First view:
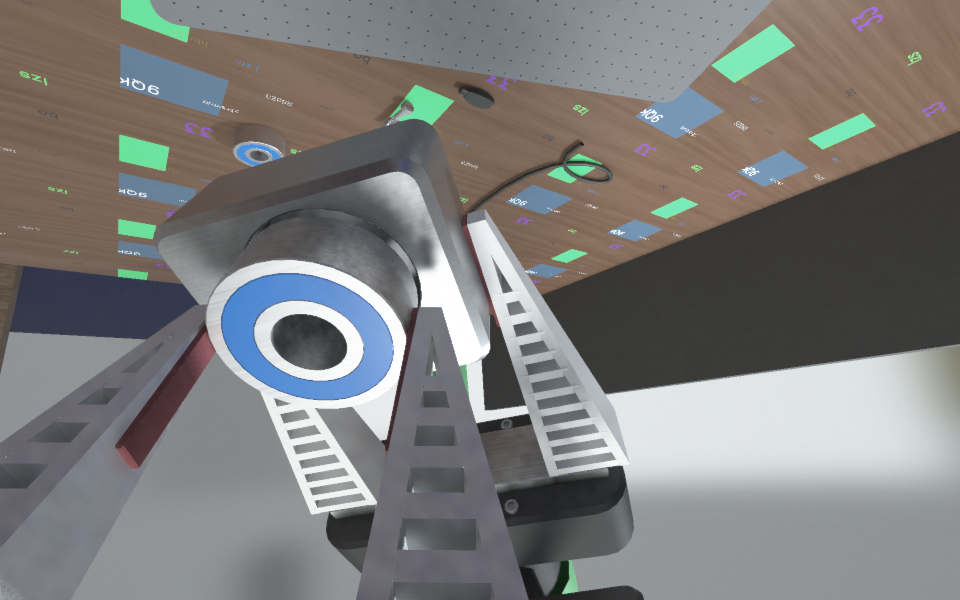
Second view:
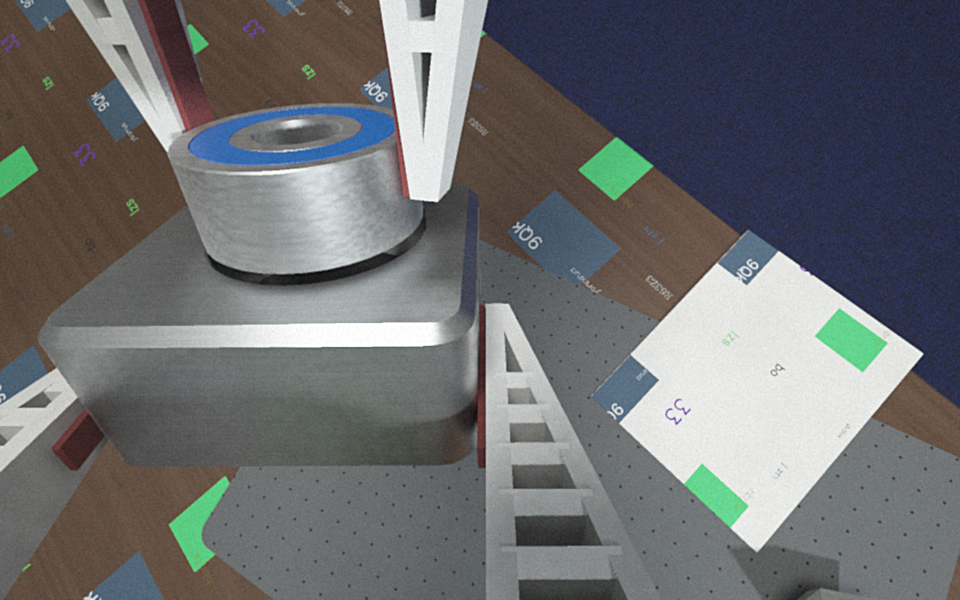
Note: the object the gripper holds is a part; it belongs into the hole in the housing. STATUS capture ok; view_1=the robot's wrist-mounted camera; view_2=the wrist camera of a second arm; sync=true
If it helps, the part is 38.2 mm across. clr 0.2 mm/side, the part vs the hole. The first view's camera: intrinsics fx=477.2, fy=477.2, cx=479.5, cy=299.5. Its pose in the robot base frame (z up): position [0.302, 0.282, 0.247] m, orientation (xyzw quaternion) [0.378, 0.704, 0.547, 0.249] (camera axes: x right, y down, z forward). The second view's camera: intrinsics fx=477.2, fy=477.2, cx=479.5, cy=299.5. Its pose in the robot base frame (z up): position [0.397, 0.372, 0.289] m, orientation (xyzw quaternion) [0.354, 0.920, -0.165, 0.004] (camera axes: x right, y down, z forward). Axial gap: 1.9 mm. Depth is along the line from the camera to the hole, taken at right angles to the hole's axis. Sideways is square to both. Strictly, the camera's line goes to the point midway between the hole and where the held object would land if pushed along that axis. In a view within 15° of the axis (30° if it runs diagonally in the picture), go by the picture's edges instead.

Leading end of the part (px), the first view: (330, 295)
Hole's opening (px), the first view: (332, 290)
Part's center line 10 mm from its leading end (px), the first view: (317, 324)
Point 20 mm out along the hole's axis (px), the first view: (305, 351)
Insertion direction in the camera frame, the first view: [0.01, -0.59, 0.81]
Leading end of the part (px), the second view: (318, 218)
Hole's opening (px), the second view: (321, 227)
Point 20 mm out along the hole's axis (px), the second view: (295, 114)
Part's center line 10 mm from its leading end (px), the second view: (305, 164)
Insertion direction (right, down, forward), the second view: [0.02, 0.82, 0.57]
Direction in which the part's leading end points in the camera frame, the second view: [0.02, 0.82, 0.58]
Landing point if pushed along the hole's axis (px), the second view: (320, 227)
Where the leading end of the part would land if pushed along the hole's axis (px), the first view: (332, 290)
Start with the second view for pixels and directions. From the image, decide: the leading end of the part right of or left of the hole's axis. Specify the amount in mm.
0 mm
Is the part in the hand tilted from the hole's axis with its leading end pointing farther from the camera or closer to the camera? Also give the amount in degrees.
0°
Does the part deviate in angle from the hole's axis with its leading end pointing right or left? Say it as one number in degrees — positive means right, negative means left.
0
